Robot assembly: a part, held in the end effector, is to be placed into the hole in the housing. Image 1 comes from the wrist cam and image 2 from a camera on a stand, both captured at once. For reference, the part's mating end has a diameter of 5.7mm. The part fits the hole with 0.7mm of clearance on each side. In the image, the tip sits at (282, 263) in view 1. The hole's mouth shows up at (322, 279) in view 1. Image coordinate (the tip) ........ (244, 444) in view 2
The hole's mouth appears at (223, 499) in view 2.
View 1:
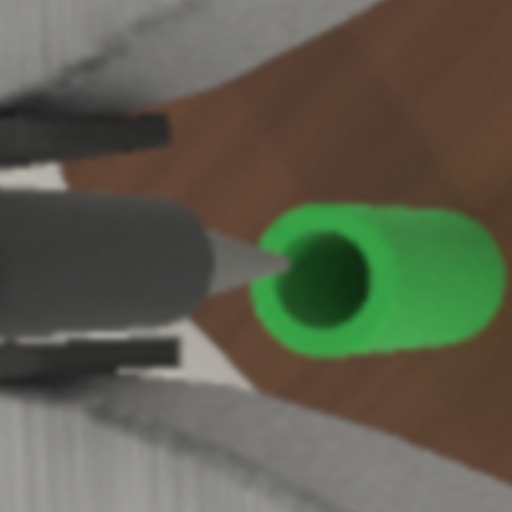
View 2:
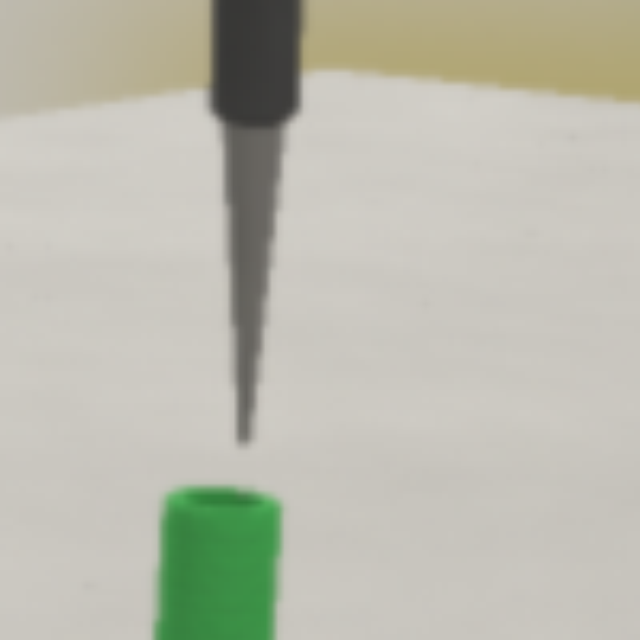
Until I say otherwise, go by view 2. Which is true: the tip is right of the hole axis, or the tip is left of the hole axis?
right

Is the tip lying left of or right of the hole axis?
right

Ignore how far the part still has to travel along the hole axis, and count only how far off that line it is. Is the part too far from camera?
No

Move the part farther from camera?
Yes
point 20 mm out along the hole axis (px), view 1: (233, 281)
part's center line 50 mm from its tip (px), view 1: (35, 263)
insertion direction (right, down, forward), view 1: [0.43, -0.01, 0.90]
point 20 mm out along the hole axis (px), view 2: (237, 280)
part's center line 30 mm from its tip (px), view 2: (254, 110)
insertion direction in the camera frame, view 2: [-0.04, 0.98, 0.20]
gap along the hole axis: 5 mm
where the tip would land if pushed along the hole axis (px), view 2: (240, 502)
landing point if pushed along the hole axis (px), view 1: (304, 263)
